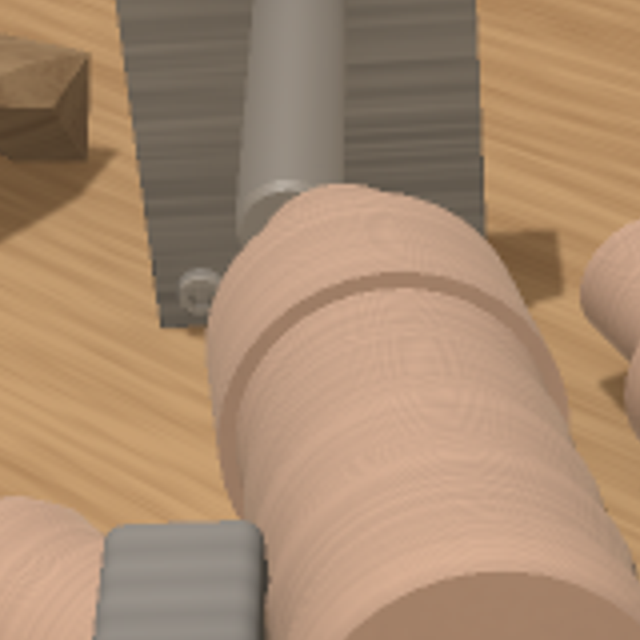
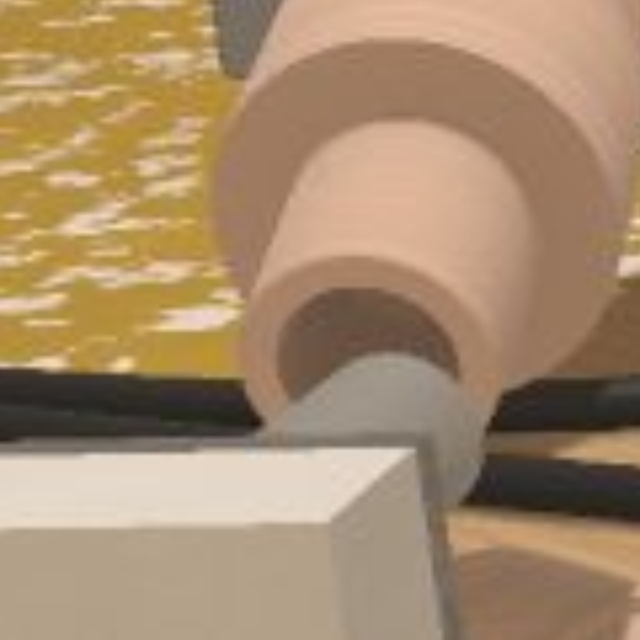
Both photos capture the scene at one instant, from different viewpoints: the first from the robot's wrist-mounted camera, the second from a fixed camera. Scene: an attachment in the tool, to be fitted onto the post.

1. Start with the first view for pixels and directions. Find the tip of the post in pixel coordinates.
[289, 230]
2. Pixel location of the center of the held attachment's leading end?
[340, 266]
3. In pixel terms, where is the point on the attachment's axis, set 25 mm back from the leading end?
[376, 381]
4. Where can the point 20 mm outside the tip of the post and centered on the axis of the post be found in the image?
[282, 369]
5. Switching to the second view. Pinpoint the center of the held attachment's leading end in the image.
[368, 367]
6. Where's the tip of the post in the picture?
[402, 434]
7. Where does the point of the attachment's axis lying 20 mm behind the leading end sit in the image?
[423, 205]
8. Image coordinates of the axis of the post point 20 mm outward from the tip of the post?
[514, 340]
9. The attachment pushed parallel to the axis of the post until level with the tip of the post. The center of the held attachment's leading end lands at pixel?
[316, 407]
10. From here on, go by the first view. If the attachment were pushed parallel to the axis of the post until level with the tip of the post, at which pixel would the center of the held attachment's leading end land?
[341, 211]
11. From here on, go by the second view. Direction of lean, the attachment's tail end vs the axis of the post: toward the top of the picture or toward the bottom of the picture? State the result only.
Up
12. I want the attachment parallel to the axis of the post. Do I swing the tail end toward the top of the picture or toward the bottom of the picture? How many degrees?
14° down
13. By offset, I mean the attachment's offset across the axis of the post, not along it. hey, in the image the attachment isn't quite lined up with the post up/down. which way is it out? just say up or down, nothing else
up
